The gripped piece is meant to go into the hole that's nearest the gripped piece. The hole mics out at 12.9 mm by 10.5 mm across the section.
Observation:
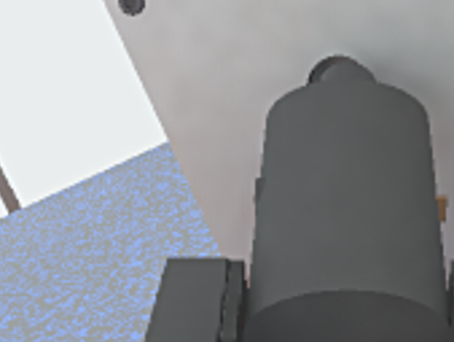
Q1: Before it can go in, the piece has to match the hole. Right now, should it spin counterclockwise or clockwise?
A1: counterclockwise
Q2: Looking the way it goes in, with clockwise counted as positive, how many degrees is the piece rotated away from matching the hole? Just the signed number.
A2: +24
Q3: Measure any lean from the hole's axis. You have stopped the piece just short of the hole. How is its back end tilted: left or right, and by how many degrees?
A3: Right, 7°
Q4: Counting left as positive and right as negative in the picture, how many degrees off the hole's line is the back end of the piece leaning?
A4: -7°
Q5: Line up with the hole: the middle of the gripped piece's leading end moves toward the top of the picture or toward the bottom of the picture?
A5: Down
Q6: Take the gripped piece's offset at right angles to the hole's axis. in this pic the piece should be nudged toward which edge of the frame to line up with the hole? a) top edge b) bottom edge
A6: b
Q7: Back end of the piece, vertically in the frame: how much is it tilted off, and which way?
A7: 20°, down
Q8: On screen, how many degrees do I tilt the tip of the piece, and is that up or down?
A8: 20°, down
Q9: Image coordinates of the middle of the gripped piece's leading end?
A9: [347, 87]
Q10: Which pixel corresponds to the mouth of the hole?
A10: [339, 88]
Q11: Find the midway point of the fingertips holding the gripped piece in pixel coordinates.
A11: [347, 303]
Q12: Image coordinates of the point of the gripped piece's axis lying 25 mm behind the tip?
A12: [347, 159]
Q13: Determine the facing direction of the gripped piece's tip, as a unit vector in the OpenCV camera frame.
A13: [0.00, -0.65, 0.76]
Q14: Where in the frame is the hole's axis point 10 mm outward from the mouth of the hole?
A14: [331, 98]
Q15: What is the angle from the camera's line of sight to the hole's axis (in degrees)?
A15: 13
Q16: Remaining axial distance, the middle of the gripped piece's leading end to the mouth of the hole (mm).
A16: Unclear when looking along the axis: roughly 0 to 11 mm. A look from the side would settle it.
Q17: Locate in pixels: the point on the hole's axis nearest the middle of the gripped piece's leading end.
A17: [337, 91]
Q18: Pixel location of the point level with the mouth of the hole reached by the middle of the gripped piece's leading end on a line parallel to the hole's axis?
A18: [349, 84]
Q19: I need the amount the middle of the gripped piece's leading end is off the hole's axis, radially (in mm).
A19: 2.2
